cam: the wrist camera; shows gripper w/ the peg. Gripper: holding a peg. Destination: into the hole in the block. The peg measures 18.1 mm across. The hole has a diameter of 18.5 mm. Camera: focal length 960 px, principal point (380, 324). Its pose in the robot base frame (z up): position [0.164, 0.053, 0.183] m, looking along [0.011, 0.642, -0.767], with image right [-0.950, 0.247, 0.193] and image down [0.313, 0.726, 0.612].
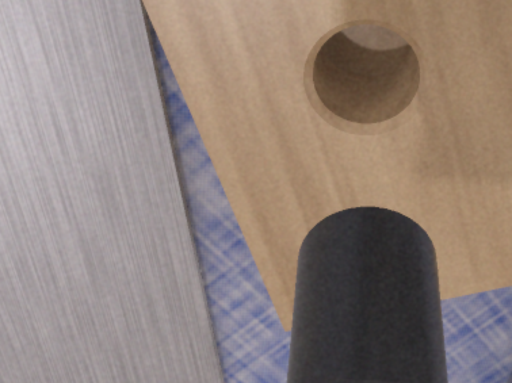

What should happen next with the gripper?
It's lined up and straight, so slide it straight in.
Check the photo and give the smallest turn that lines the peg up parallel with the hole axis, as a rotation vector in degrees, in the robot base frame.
[0, 0, 0]
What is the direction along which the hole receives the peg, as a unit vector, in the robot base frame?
[-0.19, 0.00, -0.98]
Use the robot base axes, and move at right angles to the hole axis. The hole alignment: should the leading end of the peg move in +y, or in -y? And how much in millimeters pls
0.0 mm
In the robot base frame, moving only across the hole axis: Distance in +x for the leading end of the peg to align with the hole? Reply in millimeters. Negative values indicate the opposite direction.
0.0
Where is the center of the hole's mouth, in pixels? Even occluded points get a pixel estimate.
(366, 80)
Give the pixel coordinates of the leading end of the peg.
(367, 255)
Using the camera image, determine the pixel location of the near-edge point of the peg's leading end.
(367, 210)
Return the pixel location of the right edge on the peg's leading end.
(420, 255)
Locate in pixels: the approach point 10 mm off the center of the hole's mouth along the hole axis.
(366, 108)
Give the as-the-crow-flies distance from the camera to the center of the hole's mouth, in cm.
16.9 cm
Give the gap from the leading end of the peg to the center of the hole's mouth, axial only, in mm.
49.5
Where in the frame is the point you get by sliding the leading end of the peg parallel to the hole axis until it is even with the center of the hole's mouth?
(366, 79)
